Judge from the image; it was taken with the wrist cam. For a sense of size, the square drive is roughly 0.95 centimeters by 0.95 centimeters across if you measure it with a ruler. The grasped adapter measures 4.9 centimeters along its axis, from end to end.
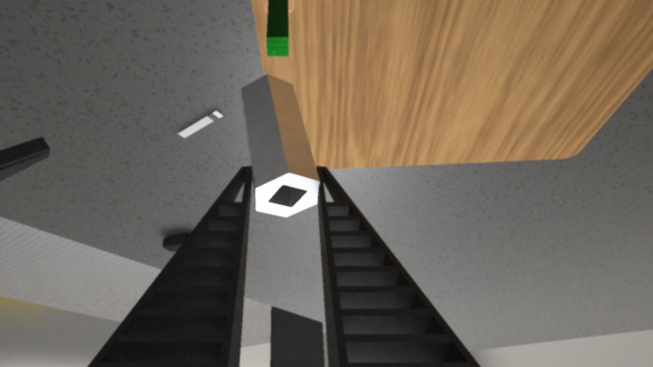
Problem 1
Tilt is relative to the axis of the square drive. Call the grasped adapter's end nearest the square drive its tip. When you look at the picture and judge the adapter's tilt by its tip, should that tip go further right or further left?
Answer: The tip should go further right.
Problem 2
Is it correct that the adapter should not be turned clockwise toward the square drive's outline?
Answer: Yes
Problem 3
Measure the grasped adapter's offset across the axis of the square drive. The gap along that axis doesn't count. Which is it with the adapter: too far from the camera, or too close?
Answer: Too far from the camera, 5.1 mm.
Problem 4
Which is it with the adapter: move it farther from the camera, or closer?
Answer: Move it closer to the camera, 5.1 mm.
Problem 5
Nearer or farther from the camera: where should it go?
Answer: nearer
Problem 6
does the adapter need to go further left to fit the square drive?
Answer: no
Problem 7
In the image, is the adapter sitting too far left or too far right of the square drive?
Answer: Left
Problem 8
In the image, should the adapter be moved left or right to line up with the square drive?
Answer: Right
